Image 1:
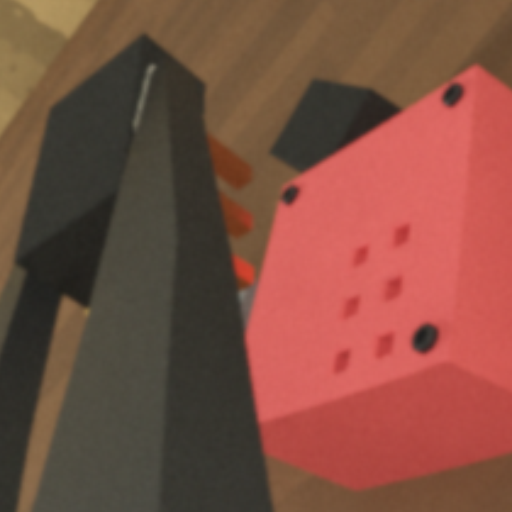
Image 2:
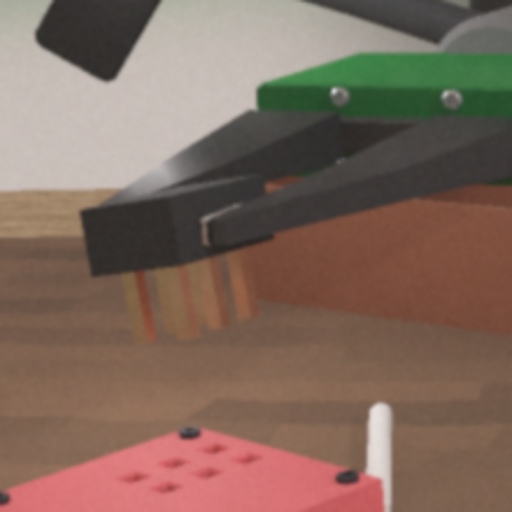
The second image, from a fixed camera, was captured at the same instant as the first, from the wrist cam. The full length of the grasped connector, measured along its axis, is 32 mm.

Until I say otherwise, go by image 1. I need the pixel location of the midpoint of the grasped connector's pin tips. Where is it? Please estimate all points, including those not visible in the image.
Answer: (219, 243)

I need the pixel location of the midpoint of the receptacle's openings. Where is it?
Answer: (369, 296)

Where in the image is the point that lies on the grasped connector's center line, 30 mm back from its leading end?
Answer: (88, 148)

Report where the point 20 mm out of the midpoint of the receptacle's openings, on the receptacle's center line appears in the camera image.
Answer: (286, 249)

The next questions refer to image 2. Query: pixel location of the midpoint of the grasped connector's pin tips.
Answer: (198, 330)

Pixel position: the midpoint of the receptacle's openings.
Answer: (190, 467)

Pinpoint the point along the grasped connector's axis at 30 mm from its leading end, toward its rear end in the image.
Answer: (174, 199)

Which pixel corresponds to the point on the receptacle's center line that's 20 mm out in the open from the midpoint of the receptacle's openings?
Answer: (182, 384)

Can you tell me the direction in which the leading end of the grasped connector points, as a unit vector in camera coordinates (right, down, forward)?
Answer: [0.17, 0.98, 0.11]

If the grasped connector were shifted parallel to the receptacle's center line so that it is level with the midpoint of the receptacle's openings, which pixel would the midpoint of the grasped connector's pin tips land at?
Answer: (210, 464)

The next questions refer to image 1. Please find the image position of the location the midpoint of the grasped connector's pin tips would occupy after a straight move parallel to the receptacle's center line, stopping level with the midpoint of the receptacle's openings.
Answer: (359, 319)

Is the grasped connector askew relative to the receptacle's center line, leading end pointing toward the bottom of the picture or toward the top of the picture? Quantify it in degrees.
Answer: down, 5°

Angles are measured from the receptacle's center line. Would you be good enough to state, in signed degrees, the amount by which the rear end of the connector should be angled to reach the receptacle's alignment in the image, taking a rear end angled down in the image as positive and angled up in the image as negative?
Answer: +5°

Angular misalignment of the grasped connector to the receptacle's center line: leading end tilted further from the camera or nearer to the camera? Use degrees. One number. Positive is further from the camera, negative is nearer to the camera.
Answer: 9

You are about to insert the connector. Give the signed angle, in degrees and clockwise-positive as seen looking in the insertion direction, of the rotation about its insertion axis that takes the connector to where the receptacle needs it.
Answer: +16°

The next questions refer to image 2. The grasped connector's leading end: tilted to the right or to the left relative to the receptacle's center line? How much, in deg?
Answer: right, 5°

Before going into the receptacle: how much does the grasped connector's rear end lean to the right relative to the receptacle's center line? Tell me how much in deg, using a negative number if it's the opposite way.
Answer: -5
